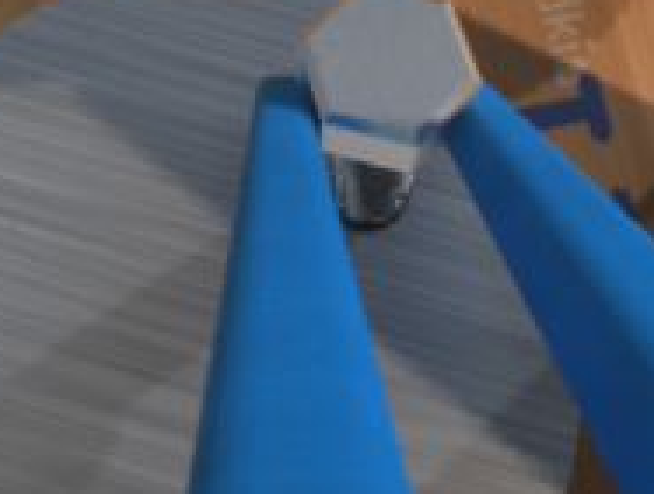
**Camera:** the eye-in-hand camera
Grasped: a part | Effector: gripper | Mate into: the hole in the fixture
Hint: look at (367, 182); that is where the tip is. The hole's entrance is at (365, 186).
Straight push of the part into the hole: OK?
No. Swing the part's rear end 2 degrees right and 16 degrees down in the image, pivoting on its tip. Then push it straight in.

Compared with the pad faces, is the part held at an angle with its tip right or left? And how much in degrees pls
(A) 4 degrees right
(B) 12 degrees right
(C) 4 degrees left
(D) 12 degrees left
A

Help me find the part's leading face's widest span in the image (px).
81 px

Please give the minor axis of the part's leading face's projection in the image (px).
76 px

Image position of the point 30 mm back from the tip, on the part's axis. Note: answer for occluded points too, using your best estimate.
(382, 88)

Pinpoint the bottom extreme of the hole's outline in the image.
(366, 232)

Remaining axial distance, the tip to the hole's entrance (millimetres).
Unclear when looking along the axis: probably 0 to 11 mm. A side view would help.

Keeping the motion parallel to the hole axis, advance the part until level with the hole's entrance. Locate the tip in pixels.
(365, 183)

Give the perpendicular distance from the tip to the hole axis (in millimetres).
0.3 mm
